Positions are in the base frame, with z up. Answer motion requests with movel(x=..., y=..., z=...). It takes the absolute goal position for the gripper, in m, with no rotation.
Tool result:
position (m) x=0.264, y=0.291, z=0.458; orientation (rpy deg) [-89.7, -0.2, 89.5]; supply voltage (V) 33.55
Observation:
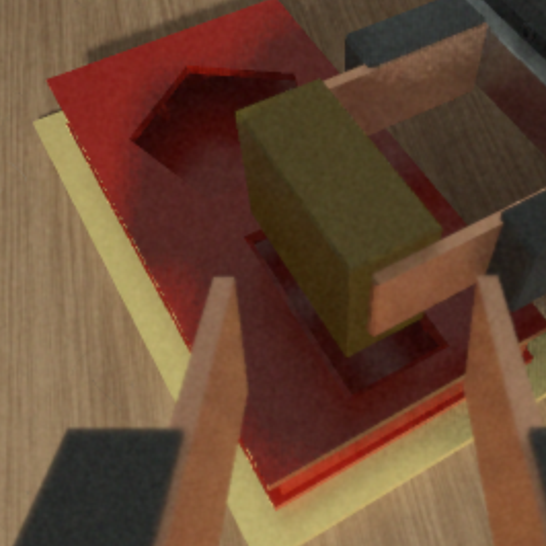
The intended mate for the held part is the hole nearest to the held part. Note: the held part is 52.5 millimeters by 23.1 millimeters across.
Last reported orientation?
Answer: [-89.7, -0.2, 89.5]

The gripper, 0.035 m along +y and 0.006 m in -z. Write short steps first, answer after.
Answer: Now at x=0.264, y=0.291, z=0.458
Move by x=0.000, y=0.035, z=-0.006
x: 0.264 + 0.000 = 0.264
y: 0.291 + 0.035 = 0.326
z: 0.458 - 0.006 = 0.452
Answer: movel(x=0.264, y=0.326, z=0.452)
